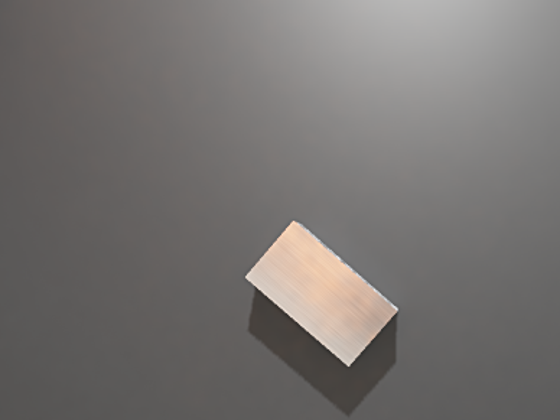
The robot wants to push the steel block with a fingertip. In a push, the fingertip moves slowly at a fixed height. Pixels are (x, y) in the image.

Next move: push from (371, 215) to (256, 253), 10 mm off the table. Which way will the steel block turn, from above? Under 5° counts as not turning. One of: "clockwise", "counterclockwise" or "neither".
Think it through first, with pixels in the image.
In the image, it goes mostly left.
The center of mass is at (324, 293).
The push's line passes above the center of mass.
Pushing left, above the center of mass, turns it counterclockwise.
Answer: counterclockwise
